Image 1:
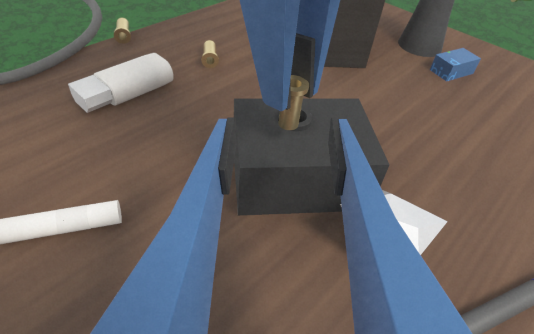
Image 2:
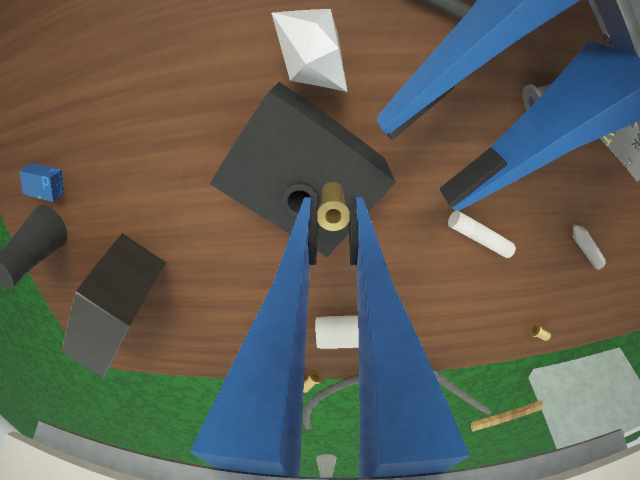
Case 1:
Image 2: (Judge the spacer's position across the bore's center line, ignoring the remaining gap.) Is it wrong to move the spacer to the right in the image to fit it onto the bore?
Yes

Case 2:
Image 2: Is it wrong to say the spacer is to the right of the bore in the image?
No

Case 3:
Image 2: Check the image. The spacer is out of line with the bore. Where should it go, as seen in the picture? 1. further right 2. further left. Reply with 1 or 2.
2

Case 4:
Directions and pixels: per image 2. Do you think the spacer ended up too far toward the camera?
Yes

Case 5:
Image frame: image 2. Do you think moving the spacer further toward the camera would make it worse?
Yes
